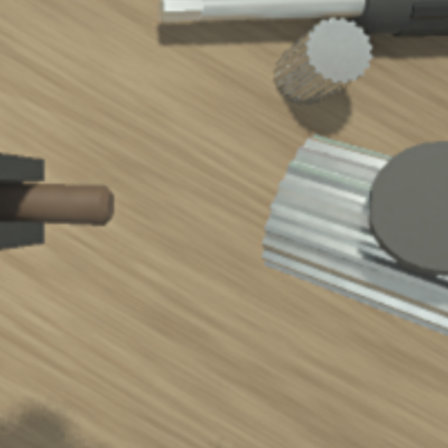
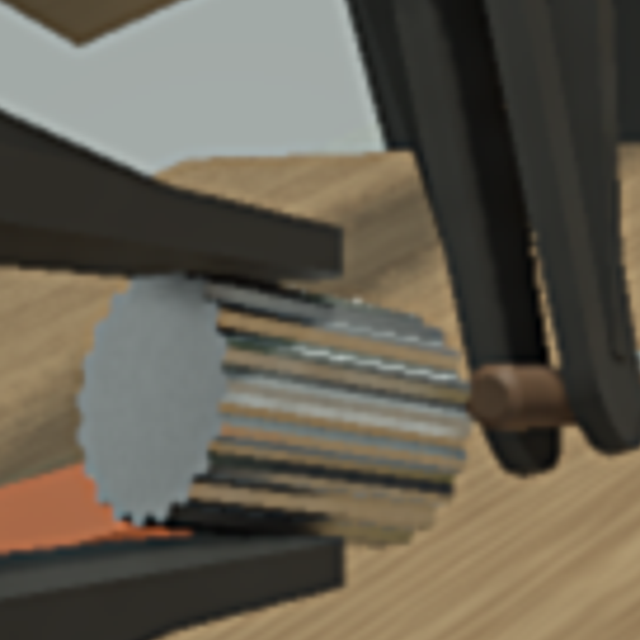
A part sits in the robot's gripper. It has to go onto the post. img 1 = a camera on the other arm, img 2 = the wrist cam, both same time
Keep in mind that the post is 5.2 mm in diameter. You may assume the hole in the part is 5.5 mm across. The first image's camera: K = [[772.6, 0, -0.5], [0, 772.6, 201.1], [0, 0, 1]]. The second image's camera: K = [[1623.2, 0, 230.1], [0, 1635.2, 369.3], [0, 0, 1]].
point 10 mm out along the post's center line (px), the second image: (433, 396)
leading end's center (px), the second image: (387, 430)

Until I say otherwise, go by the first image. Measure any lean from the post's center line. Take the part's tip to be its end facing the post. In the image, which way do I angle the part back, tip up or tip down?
Tip down

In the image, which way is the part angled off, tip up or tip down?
Tip up
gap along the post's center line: 21.3 mm

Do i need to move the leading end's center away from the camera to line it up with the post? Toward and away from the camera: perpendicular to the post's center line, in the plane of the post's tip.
no

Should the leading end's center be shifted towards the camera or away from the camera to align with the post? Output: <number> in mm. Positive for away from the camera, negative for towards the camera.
-2.7
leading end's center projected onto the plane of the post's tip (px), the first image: (116, 195)
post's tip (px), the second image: (488, 397)
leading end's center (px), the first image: (292, 201)

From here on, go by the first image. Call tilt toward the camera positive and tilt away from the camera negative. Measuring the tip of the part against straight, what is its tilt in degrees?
-12.2°

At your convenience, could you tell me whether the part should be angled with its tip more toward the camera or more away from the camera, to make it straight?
Toward
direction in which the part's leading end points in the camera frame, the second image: [0.79, 0.14, 0.60]
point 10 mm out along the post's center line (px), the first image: (191, 209)
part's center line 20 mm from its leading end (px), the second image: (152, 393)
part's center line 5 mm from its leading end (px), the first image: (334, 215)
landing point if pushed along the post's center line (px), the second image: (510, 426)
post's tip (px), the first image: (111, 206)

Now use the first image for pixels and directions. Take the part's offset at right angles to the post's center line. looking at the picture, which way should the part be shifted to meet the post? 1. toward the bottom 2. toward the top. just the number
1

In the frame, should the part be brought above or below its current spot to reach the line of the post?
Below
